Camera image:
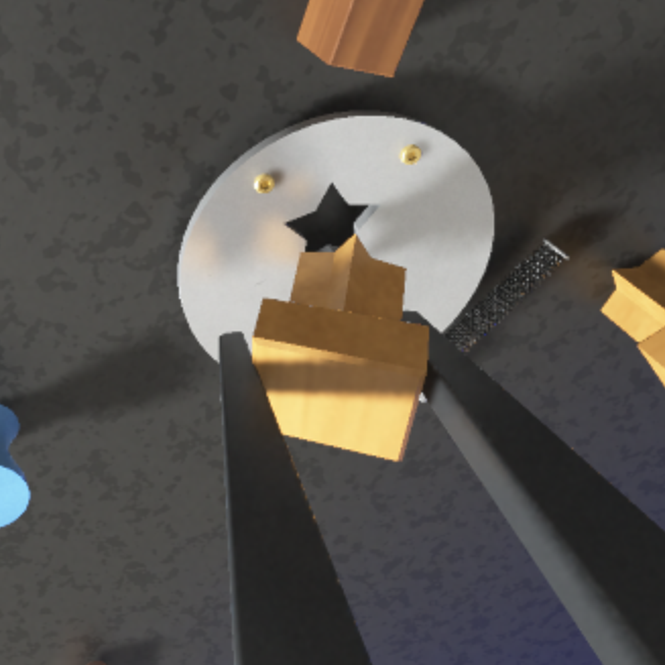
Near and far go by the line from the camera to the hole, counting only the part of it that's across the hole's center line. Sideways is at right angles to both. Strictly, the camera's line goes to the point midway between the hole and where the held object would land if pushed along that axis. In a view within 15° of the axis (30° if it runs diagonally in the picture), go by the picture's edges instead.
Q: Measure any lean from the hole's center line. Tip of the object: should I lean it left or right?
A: Left.
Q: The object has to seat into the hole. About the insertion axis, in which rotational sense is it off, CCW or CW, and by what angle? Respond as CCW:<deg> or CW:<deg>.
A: CW:4
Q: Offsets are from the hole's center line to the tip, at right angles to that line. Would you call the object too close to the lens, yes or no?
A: No
